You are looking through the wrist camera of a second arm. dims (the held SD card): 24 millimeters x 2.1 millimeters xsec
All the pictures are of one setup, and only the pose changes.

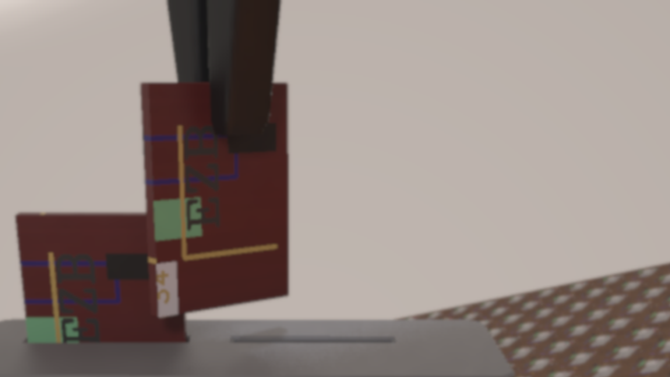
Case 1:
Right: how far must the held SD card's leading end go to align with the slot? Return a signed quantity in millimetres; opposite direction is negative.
+13.6

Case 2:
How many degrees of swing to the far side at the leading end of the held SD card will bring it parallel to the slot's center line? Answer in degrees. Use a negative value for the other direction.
+3

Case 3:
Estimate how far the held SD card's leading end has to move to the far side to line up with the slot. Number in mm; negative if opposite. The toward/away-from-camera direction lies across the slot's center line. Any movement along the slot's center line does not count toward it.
+0.1

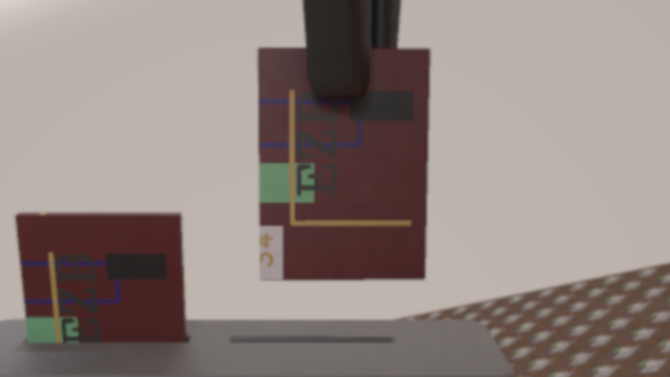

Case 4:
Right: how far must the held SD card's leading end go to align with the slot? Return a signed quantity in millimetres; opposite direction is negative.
-4.3

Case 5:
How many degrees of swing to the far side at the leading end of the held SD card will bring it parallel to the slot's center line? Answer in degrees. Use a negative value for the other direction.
+10

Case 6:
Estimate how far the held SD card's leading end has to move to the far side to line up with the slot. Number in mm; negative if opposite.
+4.0

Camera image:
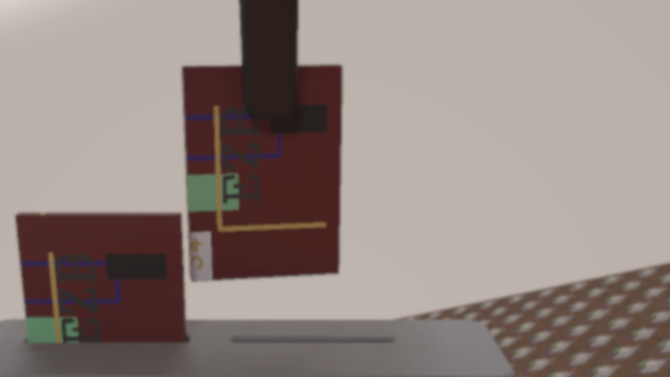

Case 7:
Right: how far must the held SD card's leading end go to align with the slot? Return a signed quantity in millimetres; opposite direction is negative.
+7.4

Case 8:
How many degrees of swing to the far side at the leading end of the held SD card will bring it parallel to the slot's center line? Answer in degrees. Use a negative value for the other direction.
0

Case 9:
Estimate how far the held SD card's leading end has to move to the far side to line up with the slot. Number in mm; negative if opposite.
-10.0

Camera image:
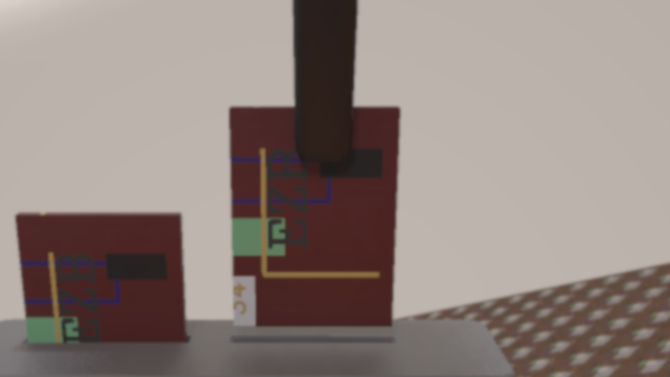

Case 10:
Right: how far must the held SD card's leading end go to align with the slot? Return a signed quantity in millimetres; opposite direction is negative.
0.0

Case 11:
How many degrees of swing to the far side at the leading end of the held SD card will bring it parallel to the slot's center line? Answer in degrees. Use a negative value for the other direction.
0

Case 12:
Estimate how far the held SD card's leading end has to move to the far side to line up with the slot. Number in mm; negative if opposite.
0.0

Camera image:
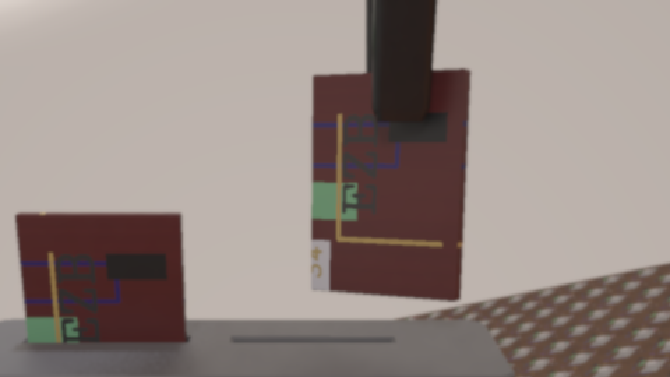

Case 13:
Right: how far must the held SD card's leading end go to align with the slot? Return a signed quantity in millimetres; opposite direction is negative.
-10.5

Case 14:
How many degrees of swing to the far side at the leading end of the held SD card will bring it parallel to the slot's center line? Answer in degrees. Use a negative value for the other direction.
+7

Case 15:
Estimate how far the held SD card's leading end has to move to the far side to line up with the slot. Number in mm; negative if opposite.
-1.1

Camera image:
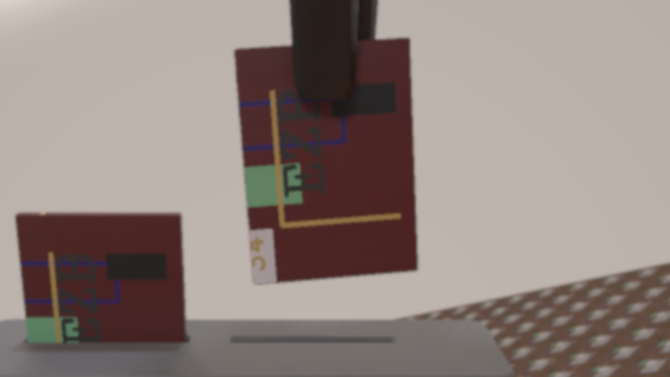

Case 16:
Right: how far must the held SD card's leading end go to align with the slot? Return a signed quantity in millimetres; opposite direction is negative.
-3.3

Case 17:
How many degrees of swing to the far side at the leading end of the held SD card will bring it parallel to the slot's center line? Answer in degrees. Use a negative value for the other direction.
+5

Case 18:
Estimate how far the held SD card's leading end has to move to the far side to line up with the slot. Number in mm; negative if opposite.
+4.2

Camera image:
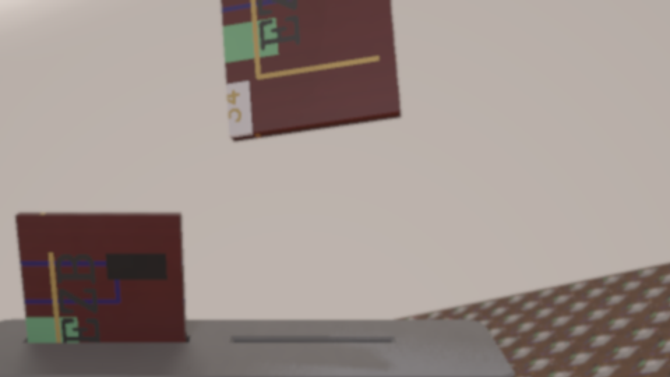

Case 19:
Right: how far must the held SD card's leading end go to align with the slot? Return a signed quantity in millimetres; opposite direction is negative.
-0.1

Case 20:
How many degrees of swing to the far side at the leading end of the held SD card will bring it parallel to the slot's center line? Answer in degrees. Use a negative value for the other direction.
+29

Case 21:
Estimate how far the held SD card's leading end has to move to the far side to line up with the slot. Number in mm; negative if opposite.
+2.7

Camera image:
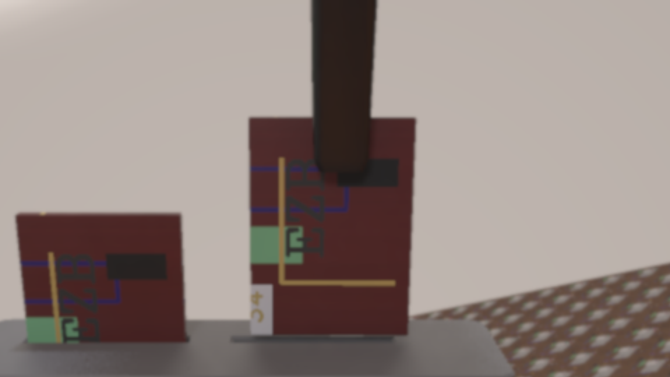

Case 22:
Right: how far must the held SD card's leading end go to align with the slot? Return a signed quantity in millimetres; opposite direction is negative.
-2.5

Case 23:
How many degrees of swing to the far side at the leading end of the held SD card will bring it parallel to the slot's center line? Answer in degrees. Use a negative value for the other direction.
+4

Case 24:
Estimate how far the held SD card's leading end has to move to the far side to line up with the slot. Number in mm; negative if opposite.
-0.7
